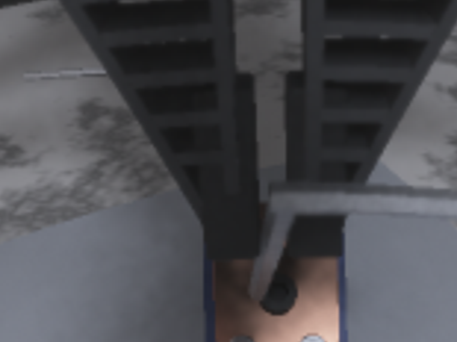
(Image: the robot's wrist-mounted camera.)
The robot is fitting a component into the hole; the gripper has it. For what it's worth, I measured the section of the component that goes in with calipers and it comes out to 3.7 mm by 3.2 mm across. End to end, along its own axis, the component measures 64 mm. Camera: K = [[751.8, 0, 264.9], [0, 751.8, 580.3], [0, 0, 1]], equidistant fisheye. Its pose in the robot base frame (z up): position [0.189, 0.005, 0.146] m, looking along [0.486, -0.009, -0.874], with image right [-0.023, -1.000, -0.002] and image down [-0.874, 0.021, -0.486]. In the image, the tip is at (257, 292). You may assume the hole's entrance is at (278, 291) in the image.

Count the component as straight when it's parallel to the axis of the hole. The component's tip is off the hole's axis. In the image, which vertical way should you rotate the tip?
Down
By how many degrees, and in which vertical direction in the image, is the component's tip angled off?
2° up
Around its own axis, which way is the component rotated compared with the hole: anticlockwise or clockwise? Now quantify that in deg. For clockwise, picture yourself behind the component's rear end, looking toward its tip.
Can't tell exactly from this view: somewhere between 24° clockwise and 13° anticlockwise. A closer look or another angle would help.
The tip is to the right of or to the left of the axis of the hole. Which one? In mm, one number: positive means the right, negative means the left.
-3.9
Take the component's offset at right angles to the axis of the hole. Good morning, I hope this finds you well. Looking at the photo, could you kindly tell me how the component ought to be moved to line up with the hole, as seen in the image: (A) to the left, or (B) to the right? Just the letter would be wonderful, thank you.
B
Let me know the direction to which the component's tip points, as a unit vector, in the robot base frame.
[0.66, 0.05, -0.75]
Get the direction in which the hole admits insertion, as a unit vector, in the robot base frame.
[0.63, 0.00, -0.78]
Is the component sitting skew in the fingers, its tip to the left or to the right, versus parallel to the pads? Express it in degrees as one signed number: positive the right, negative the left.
-4
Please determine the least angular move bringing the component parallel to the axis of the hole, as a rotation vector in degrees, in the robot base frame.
[-2, 2, -2]
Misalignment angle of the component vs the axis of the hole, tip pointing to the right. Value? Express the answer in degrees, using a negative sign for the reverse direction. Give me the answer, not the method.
-3
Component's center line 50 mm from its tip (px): (277, 225)
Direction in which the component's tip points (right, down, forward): [-0.06, -0.21, 0.98]
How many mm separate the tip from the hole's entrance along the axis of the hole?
Unclear from nearly end-on: about 0 to 4 mm. A look from the side would help.
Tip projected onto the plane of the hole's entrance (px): (257, 292)
